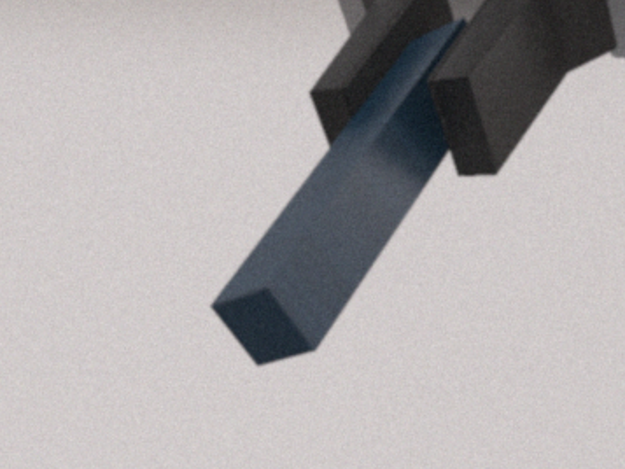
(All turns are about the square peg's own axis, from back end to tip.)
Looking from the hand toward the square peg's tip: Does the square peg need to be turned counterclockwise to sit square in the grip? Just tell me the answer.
Yes
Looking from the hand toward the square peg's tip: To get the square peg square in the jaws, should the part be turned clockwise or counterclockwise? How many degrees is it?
18° counterclockwise
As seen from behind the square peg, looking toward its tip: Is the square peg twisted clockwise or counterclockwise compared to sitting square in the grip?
Clockwise
